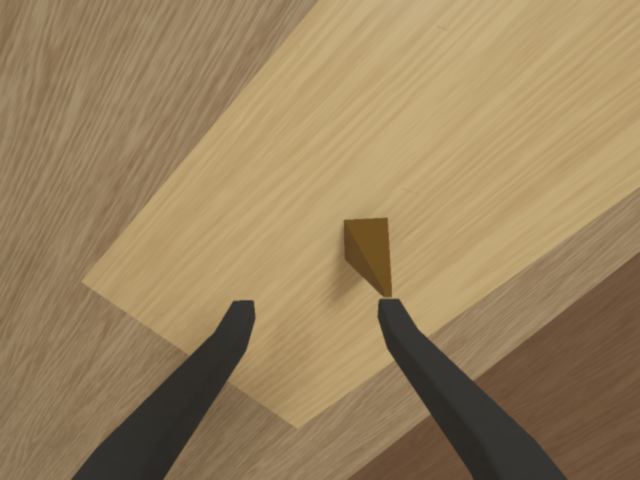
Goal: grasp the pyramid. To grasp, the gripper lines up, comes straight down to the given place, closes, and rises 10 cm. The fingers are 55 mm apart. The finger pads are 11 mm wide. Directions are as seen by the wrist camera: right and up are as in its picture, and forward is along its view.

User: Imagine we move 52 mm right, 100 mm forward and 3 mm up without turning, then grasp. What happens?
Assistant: It's held firmly, and lifts cleanly.

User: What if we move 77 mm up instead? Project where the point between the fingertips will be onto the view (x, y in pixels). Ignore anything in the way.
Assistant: [316, 136]

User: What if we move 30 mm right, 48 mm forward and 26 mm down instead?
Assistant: [367, 334]
